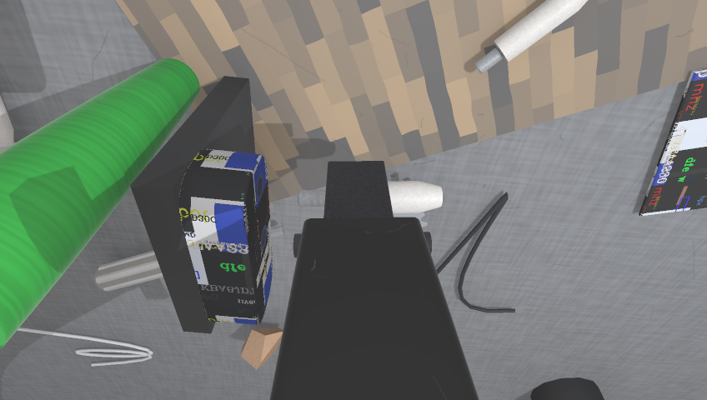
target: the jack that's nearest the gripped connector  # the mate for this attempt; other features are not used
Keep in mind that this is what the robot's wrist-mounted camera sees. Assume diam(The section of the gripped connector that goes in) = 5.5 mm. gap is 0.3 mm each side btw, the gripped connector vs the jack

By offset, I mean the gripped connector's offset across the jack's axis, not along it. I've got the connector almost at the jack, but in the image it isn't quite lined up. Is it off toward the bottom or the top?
bottom

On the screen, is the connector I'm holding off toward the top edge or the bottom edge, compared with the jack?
bottom

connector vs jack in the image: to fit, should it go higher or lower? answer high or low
high

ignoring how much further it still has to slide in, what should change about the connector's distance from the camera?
make it farther

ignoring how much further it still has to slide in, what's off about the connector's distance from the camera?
it's too close

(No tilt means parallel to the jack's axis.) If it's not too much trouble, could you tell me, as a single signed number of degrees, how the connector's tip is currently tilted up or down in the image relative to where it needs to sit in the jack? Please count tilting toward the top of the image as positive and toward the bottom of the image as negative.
-6.5°

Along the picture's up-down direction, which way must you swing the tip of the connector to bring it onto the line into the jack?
Upward
